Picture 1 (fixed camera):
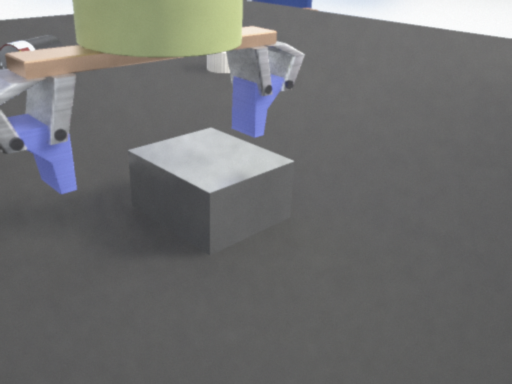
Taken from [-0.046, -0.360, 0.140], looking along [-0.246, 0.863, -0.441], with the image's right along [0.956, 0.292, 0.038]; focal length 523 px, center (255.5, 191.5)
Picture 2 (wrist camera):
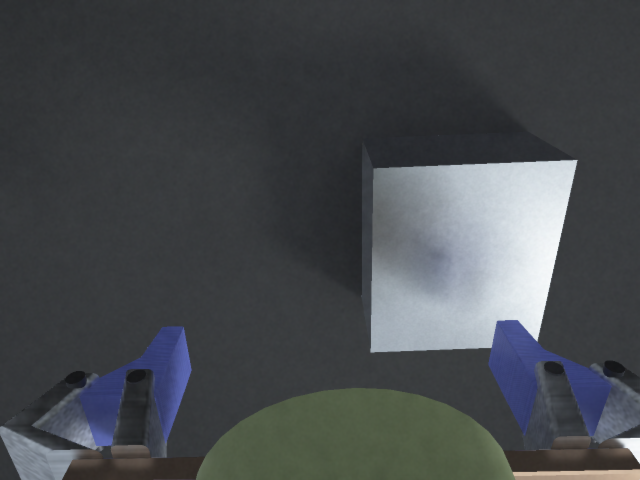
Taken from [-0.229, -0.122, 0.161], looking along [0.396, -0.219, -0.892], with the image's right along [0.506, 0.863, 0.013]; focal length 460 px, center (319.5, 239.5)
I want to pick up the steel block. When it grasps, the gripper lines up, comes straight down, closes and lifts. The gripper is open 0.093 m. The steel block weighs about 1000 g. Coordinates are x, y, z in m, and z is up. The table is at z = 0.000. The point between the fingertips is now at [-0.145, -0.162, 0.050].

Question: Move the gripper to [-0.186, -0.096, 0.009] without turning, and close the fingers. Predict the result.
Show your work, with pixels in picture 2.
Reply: Open fingertips: [305, 93] and [597, 88]
Their height above the table: 0.009 m
Way in: clear.
Between the pads: nothing. They close 0.007 m to the side of it.
Answer: The fingers miss it, and close on air.

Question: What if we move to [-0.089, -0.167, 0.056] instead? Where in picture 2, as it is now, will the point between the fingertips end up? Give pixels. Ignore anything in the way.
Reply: [408, 472]

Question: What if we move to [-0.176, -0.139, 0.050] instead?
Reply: [362, 233]
